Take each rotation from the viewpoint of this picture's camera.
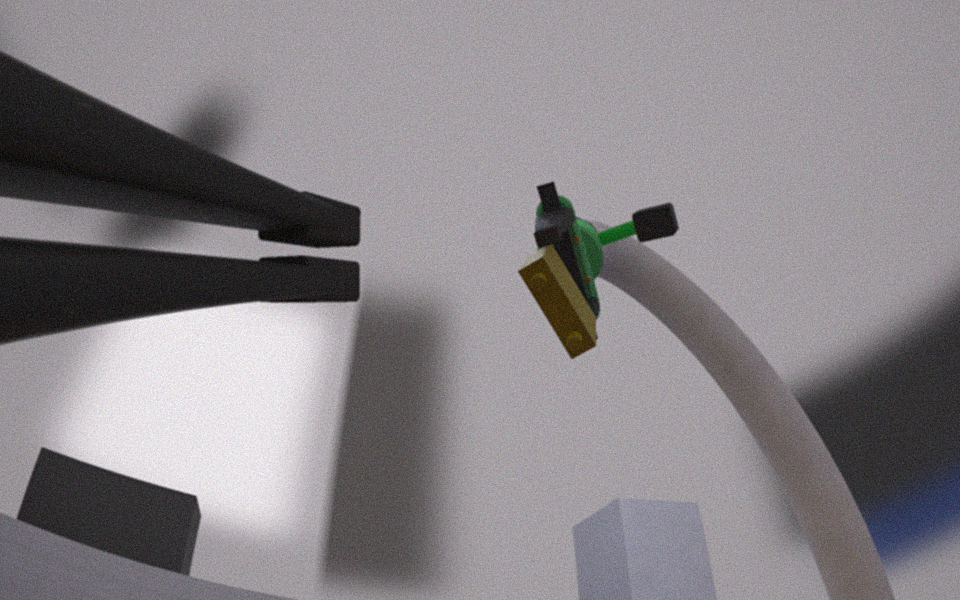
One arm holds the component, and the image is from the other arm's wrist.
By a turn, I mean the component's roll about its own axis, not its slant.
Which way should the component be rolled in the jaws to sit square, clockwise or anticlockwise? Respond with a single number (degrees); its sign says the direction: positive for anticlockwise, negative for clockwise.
-15
